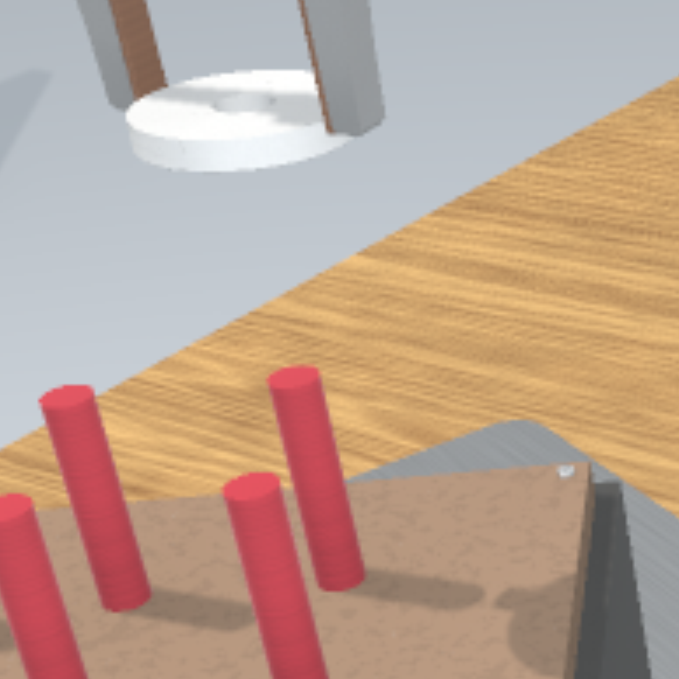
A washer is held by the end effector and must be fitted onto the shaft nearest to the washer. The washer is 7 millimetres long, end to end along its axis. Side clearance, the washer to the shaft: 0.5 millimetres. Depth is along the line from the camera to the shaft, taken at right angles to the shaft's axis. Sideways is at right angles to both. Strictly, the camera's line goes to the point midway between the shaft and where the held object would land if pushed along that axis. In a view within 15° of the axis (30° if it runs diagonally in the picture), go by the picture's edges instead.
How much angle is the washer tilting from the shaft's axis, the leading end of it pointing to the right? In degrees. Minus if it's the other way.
-3
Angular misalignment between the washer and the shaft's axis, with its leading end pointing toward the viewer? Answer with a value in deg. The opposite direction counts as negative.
+1
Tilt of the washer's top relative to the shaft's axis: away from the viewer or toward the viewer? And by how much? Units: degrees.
1 degree away
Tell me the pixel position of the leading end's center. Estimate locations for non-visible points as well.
(249, 135)
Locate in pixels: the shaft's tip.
(293, 376)
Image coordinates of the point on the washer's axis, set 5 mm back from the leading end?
(244, 111)
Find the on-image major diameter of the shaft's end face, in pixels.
54
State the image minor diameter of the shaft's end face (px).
22
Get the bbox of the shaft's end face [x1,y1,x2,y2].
[266, 364, 319, 388]
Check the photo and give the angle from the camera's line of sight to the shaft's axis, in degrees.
65
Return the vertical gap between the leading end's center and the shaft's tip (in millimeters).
55.5
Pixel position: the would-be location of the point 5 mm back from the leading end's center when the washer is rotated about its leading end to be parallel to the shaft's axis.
(243, 111)
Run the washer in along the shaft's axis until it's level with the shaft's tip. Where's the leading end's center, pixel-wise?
(306, 378)
